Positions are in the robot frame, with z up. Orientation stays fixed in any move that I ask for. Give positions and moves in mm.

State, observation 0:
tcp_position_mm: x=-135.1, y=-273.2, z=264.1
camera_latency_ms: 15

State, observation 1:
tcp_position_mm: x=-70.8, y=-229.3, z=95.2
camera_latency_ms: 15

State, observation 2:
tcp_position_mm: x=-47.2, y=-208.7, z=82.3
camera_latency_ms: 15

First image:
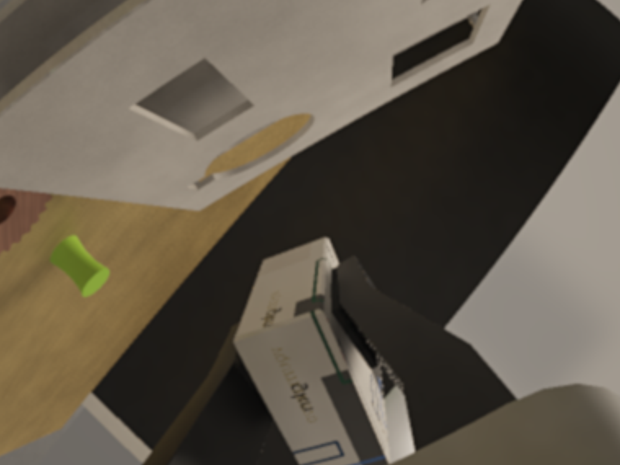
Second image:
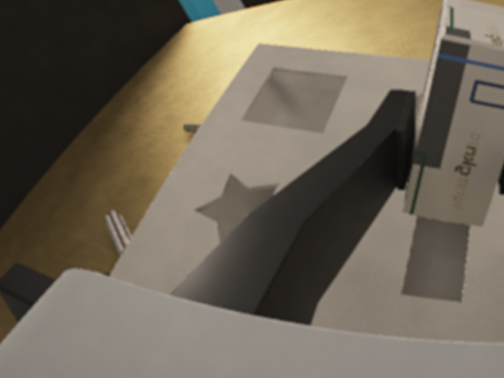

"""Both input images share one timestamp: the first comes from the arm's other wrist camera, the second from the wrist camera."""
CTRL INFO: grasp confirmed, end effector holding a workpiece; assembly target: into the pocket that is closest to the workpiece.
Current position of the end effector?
x=-47.2, y=-208.7, z=82.3
